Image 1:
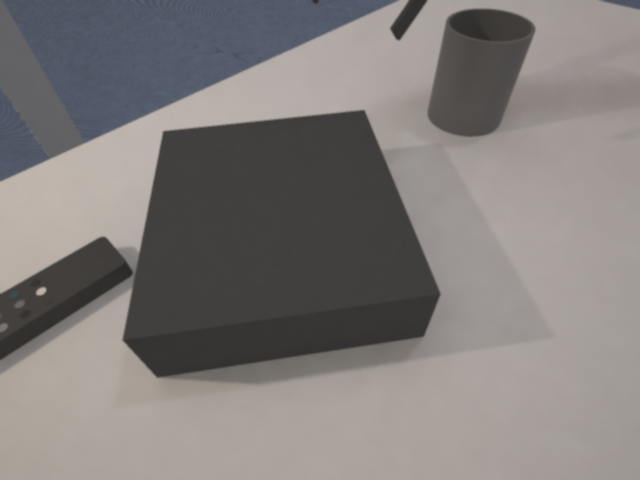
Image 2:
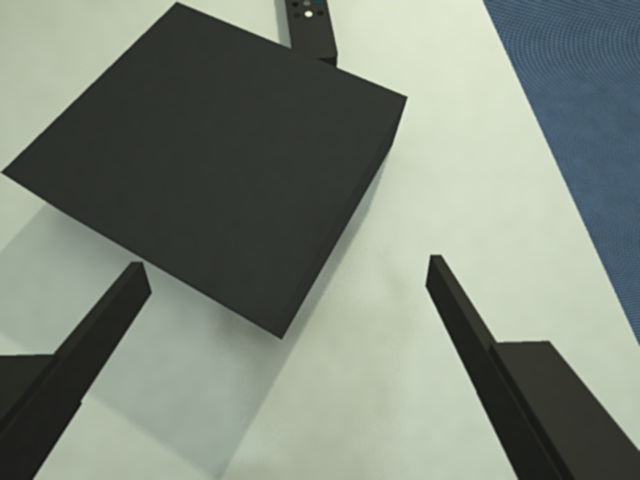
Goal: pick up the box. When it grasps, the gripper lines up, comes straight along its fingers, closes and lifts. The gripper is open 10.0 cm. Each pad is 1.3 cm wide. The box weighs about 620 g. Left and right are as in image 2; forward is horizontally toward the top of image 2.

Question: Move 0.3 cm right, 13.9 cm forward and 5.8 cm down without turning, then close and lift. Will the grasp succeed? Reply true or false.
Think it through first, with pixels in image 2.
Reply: Open fingertips: (231, 95) and (383, 93)
Their height above the table: 8.4 cm
Way in: clear.
Between the pads: nothing. They close 2.6 cm to the side of it.
Answer: false
